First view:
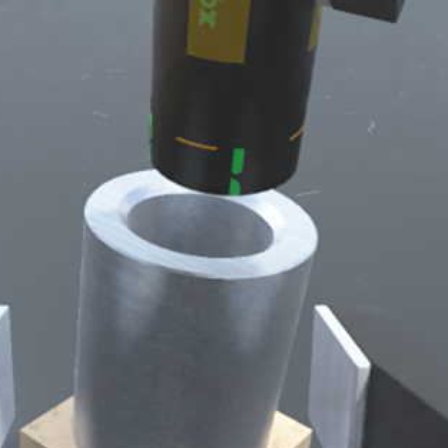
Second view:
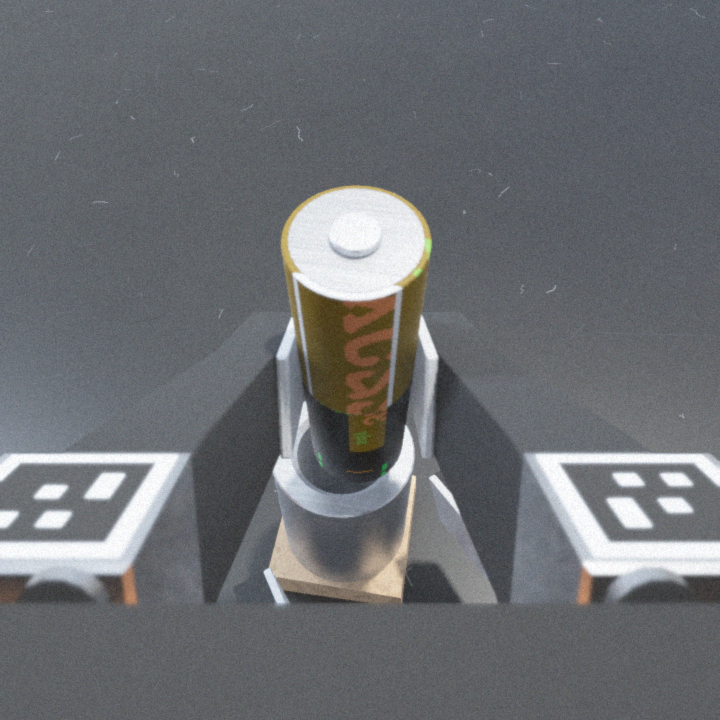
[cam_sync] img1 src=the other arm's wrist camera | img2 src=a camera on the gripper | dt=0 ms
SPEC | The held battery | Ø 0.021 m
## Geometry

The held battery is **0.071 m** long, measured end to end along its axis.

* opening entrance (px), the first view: (202, 216)
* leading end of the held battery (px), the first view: (222, 158)
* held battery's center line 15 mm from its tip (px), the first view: (233, 55)
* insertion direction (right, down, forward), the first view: [-0.11, 0.80, 0.58]
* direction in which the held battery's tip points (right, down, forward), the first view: [-0.04, 0.74, 0.68]
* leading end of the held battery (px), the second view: (357, 440)
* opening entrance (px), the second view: (342, 449)
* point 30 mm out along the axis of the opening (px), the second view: (340, 378)
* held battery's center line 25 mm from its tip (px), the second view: (357, 389)
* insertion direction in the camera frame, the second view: [0.00, 0.63, 0.78]
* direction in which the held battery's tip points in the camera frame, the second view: [0.00, 0.52, 0.85]
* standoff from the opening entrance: 1.21 cm
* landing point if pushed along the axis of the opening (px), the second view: (357, 465)
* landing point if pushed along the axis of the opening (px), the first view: (210, 234)

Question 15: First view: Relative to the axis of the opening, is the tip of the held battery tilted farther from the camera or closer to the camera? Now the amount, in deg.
7° farther

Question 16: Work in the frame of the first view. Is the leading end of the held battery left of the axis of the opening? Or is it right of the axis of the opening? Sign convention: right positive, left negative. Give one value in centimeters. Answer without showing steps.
+0.18

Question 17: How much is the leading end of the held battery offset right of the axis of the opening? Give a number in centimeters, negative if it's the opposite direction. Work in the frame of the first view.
+0.18

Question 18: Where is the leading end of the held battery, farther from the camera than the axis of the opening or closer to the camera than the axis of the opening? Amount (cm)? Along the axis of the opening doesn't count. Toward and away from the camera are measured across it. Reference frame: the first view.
0.58 cm closer

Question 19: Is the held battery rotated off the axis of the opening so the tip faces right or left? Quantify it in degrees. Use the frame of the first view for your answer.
3° right

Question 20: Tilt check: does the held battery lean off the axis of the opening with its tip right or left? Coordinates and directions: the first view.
right

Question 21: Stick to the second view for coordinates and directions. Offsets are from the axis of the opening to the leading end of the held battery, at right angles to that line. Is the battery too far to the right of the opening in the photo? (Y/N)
Y

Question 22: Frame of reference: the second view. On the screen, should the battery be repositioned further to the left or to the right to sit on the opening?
It should be repositioned further to the left.
